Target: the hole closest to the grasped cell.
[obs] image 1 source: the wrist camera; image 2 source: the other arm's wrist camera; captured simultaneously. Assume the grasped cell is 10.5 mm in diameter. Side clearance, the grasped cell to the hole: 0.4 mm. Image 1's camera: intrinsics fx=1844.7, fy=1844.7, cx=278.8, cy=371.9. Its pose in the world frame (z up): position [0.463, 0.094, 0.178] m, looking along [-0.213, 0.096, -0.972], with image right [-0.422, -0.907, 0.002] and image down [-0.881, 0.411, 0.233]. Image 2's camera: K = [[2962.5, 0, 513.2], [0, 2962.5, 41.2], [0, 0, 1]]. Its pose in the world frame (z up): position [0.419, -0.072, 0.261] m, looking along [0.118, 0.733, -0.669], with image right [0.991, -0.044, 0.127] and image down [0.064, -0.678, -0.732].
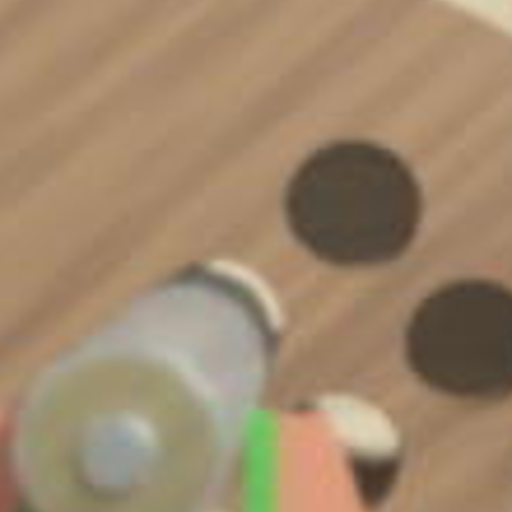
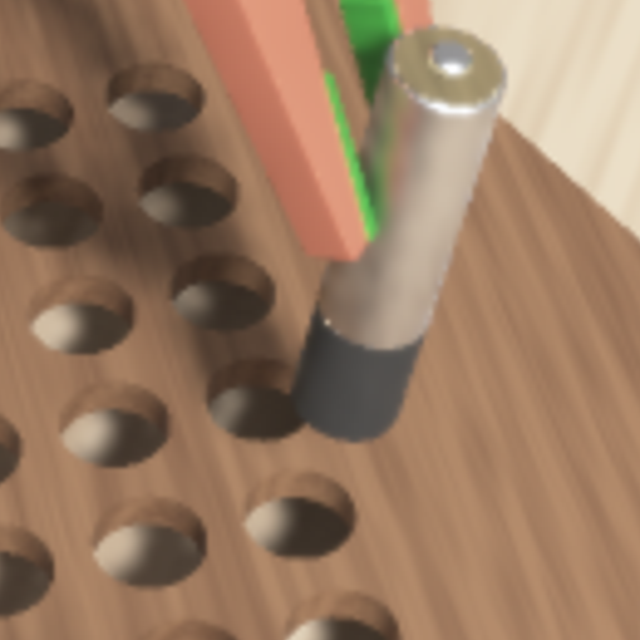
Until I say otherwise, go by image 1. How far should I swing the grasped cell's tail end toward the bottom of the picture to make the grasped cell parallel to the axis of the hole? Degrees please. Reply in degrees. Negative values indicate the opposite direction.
5.6
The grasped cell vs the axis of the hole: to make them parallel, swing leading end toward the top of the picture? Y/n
Yes
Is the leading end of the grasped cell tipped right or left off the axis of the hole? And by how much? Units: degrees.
Right, 3.0°
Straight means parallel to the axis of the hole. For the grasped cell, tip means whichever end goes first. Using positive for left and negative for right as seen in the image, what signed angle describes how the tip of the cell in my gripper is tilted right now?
-3.0°
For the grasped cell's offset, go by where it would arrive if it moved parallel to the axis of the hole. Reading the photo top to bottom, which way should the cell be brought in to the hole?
Toward the bottom
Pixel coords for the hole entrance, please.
(213, 327)
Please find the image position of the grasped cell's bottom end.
(202, 341)
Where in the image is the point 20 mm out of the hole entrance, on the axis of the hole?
(204, 386)
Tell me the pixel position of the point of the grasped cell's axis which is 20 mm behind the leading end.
(173, 380)
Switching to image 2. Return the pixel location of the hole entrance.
(299, 513)
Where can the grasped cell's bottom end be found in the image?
(344, 401)
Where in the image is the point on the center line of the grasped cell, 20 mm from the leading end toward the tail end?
(389, 257)
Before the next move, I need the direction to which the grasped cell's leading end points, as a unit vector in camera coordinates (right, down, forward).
[-0.24, 0.72, 0.65]
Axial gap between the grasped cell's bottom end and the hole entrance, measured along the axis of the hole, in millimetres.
18.6 mm
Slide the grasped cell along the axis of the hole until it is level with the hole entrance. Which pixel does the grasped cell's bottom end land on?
(328, 524)
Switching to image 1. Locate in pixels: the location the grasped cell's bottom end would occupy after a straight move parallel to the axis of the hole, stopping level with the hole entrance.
(211, 291)
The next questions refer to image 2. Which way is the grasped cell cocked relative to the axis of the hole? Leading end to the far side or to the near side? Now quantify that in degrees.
Near side, 1.0°
